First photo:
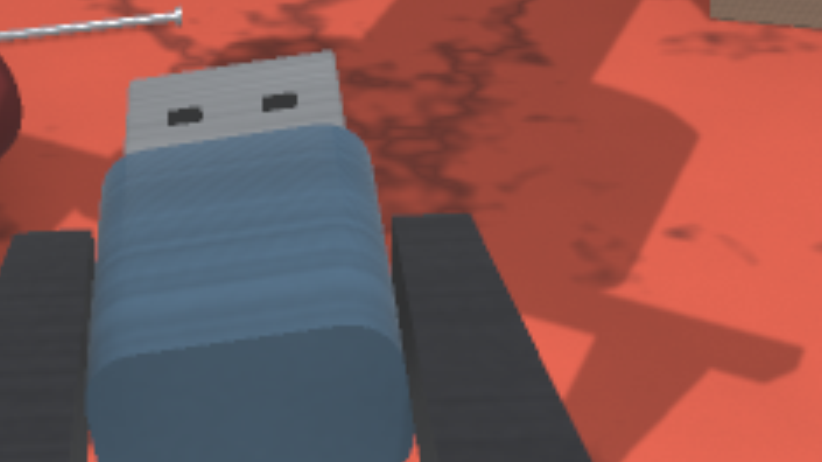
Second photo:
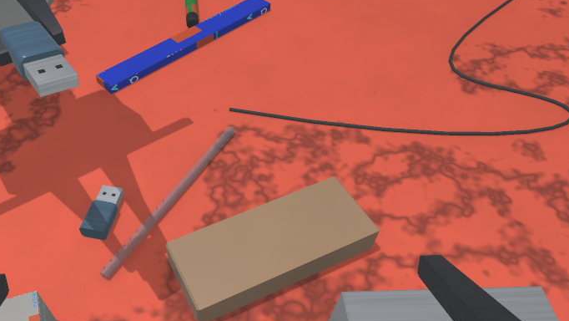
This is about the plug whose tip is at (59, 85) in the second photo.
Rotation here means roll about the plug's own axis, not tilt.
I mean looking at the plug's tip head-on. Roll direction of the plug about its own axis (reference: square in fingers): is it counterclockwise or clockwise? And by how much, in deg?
Clockwise, 7 degrees

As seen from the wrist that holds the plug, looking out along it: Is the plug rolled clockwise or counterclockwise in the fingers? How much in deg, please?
Counterclockwise, 7 degrees

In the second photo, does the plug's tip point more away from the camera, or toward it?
Toward

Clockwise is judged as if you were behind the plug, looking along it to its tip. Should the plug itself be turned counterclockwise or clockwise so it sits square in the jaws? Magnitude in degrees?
Clockwise, 7 degrees
